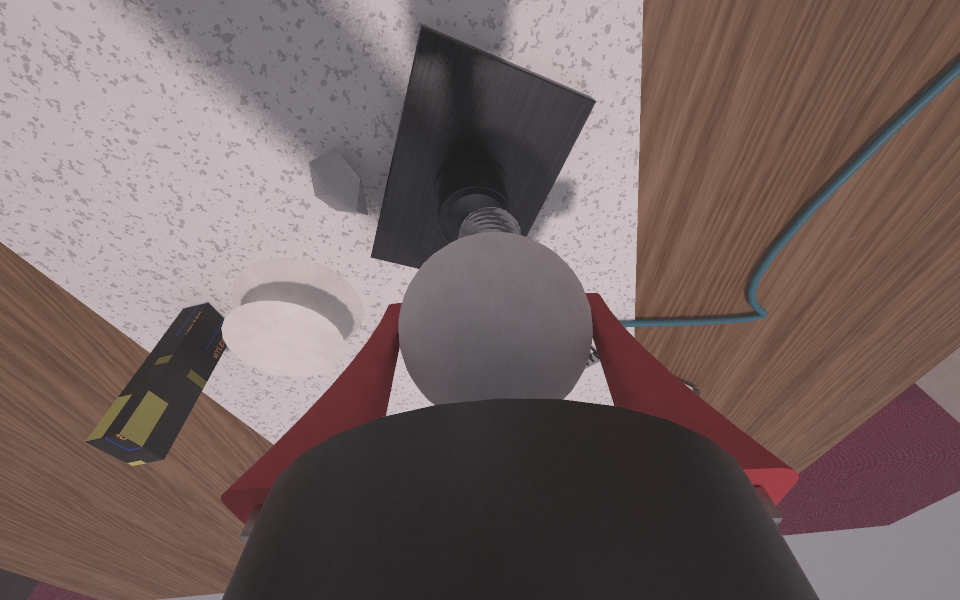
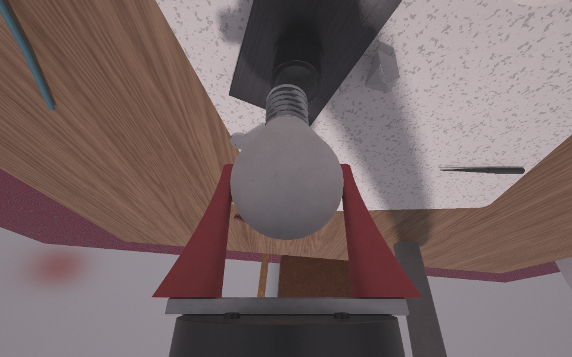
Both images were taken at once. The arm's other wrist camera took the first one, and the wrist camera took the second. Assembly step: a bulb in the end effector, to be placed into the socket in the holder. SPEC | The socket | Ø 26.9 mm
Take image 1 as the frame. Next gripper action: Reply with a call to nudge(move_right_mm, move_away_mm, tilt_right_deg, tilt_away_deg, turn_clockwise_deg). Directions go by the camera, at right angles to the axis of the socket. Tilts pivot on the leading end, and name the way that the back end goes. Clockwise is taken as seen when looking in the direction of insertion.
nudge(-5.0, 1.0, 3, 5, 0)
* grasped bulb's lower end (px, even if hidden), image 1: (489, 234)
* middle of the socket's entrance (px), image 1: (475, 222)
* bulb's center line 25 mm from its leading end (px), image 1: (491, 266)
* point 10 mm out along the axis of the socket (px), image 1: (477, 234)
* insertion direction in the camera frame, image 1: [-0.08, -0.67, 0.74]
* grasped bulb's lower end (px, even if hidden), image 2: (286, 100)
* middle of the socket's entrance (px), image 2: (295, 85)
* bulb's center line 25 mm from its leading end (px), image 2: (286, 131)
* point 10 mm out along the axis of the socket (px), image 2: (295, 95)
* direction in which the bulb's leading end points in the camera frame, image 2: [0.00, -0.88, 0.48]
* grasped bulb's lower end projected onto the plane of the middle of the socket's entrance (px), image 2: (288, 87)
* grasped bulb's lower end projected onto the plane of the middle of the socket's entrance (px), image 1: (486, 218)
